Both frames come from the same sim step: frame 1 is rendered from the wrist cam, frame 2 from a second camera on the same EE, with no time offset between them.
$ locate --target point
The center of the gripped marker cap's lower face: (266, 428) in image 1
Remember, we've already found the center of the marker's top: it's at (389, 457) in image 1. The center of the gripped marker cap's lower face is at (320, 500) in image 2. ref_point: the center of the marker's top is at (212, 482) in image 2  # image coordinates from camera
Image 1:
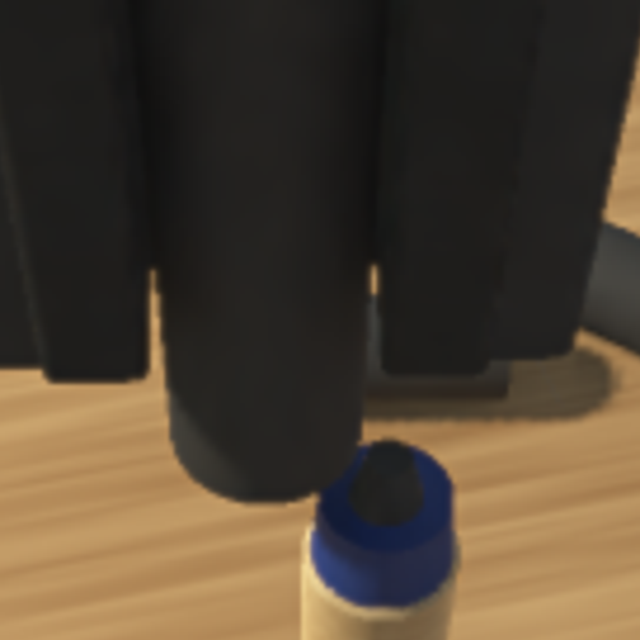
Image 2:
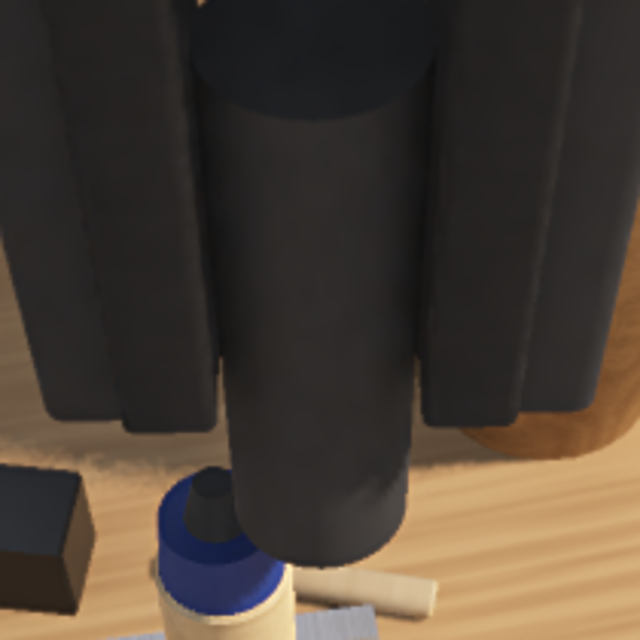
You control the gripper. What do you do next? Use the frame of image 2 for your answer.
Shift the gripped marker cap 11 mm to the left and 4 mm away from the viewer. Then guide it straight on.
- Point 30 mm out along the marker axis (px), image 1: (412, 193)
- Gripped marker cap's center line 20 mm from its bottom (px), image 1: (263, 262)
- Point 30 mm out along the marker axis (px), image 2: (184, 249)
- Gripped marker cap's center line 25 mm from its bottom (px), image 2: (317, 313)
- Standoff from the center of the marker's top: 1 mm
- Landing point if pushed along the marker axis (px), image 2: (320, 503)
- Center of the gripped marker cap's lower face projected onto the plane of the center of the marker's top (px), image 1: (266, 433)

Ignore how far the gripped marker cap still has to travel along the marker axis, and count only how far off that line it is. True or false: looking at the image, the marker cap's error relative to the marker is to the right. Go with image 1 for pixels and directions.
False

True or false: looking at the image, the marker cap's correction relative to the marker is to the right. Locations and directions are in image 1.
True
